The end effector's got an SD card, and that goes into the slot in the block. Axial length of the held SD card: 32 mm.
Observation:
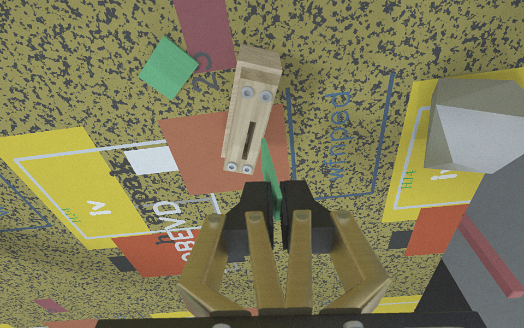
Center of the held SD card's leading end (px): [262, 153]
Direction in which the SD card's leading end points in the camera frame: [-0.21, -0.81, 0.55]
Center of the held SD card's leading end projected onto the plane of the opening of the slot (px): [262, 139]
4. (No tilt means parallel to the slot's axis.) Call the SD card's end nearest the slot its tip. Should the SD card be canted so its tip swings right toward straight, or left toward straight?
Right
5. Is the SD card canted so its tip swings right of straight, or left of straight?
Left
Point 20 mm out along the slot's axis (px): [247, 164]
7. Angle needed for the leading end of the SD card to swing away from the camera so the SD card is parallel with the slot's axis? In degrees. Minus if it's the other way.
16
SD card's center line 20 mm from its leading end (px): [272, 187]
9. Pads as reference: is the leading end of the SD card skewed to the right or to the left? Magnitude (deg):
11° left
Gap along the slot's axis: 13.0 mm
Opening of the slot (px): [248, 141]
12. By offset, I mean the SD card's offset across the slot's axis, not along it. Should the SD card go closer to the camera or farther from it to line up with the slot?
Farther
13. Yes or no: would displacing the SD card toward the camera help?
No
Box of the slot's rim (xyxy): [241, 121, 256, 160]
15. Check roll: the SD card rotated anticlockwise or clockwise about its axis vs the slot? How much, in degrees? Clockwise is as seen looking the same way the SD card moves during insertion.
15° anticlockwise
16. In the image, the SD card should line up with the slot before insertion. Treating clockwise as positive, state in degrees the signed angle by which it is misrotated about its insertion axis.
-15°
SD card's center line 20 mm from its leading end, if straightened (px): [263, 180]
